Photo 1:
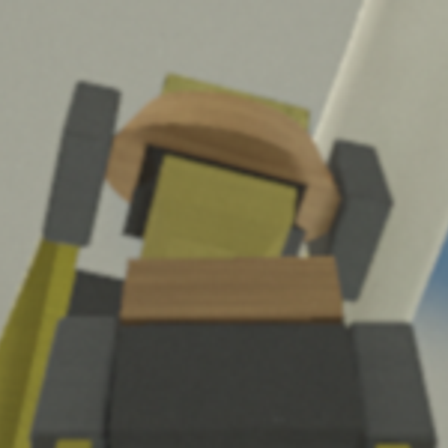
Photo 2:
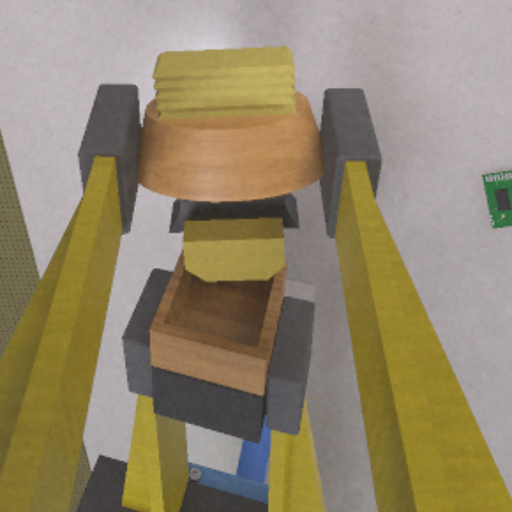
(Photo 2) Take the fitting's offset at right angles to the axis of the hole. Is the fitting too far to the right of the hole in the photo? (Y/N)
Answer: Y

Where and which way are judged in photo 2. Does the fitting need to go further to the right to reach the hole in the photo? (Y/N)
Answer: N

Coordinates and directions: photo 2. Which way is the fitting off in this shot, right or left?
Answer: It's off to the right.

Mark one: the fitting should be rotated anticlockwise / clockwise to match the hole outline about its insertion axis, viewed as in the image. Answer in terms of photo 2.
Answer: clockwise

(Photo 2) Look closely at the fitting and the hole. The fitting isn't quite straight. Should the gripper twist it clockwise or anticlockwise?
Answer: clockwise

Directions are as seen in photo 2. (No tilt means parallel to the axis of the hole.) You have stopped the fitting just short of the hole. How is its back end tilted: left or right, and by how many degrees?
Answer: Left, 5°

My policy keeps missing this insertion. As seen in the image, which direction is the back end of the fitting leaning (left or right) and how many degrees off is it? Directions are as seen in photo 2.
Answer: Left, 5 degrees

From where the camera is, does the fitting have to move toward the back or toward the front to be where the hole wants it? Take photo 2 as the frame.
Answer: back

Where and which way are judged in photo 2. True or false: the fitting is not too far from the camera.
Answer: True

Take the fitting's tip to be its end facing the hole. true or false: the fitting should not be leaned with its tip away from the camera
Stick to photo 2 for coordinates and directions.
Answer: false

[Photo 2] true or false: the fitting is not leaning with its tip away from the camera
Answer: true
